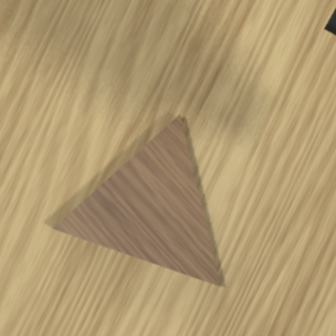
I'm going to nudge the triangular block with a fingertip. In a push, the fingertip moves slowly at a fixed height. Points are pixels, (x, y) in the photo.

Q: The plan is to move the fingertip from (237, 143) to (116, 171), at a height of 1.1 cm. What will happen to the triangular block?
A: It slides, and turns counterclockwise by about 60° (seen from above).
